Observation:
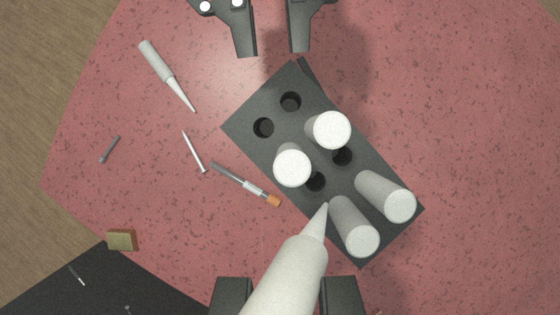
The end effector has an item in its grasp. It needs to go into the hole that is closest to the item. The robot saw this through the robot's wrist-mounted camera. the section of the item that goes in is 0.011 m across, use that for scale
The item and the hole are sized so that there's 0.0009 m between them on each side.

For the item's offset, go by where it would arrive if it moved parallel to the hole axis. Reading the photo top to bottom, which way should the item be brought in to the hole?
Toward the top
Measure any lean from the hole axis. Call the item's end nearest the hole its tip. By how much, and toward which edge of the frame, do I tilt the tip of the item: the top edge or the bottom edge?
5° toward the bottom edge
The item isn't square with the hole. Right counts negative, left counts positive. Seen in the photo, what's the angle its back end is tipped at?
15°
